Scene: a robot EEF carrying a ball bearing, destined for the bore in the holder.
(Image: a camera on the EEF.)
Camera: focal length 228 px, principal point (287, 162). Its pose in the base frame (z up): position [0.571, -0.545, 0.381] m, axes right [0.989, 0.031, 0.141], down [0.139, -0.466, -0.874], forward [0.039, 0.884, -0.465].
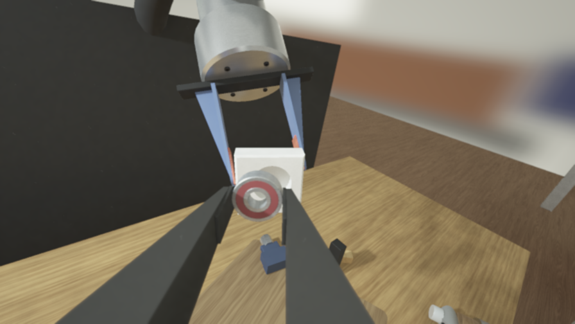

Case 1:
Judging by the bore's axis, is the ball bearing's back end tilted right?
no

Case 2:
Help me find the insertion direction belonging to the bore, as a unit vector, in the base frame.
[-0.14, 0.99, -0.08]

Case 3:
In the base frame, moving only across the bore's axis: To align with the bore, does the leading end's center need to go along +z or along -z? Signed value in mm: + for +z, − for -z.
-10

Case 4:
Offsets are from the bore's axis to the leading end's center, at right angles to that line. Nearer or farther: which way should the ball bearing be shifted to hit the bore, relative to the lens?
Farther

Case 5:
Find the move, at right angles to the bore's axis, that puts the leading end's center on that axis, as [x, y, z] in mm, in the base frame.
[11.3, 0.8, -9.8]

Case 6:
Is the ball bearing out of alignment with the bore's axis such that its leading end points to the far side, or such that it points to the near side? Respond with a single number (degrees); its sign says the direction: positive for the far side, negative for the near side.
5

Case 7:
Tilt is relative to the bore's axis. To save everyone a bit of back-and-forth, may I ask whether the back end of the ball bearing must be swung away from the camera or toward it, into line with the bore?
Away

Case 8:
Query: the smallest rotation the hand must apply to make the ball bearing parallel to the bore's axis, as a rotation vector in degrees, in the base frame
[4, 1, 7]

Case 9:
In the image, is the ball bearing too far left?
Yes

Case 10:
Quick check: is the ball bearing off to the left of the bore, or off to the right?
It's off to the left.

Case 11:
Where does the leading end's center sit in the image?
(258, 192)

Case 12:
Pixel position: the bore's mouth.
(271, 183)

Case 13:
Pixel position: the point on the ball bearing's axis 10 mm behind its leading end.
(257, 199)

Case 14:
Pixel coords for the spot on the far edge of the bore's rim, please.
(272, 200)

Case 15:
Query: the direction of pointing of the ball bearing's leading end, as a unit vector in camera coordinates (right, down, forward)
[-0.01, -0.34, 0.94]

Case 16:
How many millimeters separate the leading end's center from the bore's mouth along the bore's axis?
30 mm

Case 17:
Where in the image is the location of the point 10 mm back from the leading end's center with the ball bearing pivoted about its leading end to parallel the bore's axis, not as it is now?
(259, 200)
